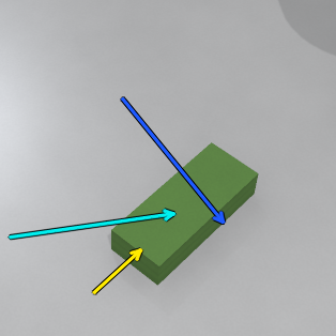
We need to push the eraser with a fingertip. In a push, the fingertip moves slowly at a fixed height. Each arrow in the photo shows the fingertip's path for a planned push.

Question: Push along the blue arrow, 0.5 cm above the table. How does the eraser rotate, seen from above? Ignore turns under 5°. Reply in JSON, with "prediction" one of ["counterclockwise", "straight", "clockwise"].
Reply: {"prediction": "clockwise"}
